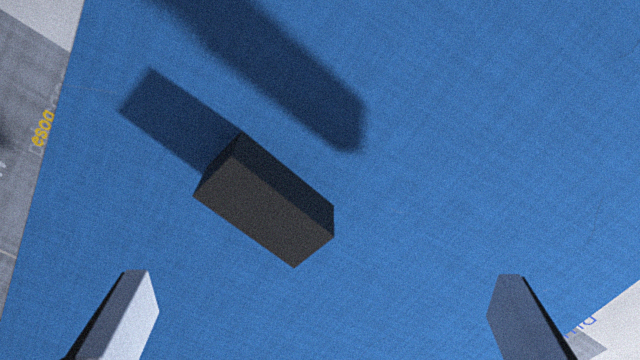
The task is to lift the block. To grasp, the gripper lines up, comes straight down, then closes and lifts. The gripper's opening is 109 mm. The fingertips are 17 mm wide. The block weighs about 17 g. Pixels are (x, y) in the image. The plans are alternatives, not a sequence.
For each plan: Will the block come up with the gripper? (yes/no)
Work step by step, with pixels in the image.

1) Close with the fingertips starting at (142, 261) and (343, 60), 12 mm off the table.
Way in: clear.
The fingers overlap it by 7 mm from their tips.
Width at the pads: 20 mm
Once gripped, the pads press on it head-on.
Weight: about 17 g
Center of mass: (268, 201), 18 mm horizontally from the middle of where it's gripped
The pads can hold that.
Answer: yes

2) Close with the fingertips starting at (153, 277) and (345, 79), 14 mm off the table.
Way in: clear.
The fingers overlap it by 6 mm from their tips.
Width at the pads: 21 mm
Once gripped, the pads press on it head-on.
Weight: about 17 g
Center of mass: (268, 201), 12 mm horizontally from the middle of where it's gripped
The pads can hold that.
Answer: yes
